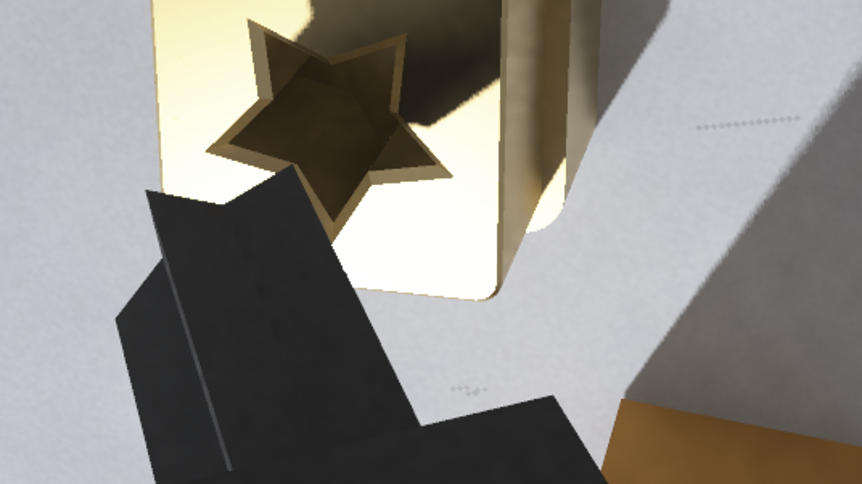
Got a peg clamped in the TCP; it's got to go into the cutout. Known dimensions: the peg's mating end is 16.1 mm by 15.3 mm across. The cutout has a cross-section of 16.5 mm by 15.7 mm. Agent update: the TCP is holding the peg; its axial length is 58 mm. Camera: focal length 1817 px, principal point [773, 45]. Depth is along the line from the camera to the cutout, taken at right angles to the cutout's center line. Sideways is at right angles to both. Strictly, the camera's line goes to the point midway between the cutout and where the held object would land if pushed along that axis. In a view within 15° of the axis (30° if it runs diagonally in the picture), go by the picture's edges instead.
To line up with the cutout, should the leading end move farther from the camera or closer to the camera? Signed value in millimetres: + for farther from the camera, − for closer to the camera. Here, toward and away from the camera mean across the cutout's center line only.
-5.9

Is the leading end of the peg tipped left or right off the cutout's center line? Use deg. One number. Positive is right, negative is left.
-24

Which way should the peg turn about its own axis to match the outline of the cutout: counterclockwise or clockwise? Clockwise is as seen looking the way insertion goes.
clockwise

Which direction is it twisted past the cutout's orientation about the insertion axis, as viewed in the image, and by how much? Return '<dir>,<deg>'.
counterclockwise,4
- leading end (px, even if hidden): [228, 258]
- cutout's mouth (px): [328, 127]
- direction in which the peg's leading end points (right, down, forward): [-0.42, -0.36, 0.83]
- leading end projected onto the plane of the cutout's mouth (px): [287, 179]
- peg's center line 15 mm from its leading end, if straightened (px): [143, 370]
